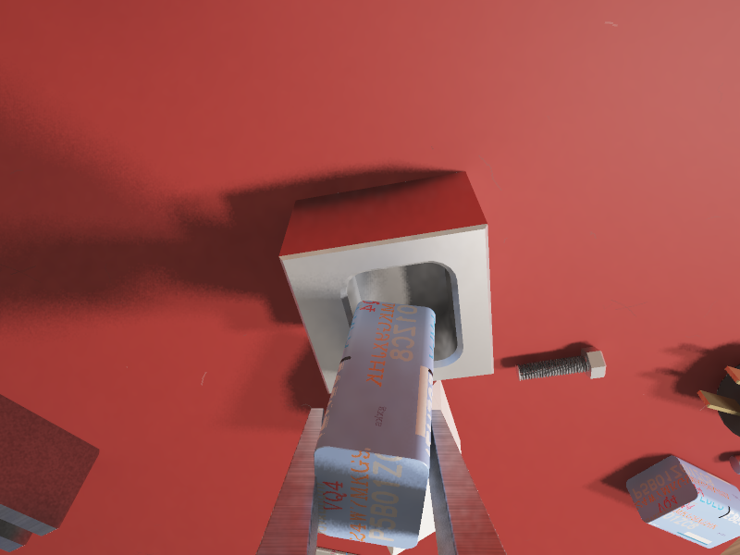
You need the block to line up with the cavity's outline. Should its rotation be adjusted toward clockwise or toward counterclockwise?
It should be adjusted toward counterclockwise.
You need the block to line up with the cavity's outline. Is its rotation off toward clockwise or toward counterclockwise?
It's off toward clockwise.
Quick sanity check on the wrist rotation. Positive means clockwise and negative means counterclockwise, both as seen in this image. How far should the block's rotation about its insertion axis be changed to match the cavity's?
-12.2°
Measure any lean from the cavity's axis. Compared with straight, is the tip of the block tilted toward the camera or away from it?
The tip is tilted 4.7° away from the camera.
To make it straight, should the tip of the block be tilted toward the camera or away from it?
The tip should be tilted 4.7° toward the camera.
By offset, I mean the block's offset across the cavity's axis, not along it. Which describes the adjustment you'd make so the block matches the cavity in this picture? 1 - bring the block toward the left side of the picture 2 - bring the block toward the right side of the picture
2
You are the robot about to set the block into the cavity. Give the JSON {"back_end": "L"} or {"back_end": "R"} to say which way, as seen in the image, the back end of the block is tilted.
{"back_end": "L"}
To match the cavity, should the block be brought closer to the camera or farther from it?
Closer
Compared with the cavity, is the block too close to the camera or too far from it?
Too far
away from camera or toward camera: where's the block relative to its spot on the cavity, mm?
away from camera, 6 mm
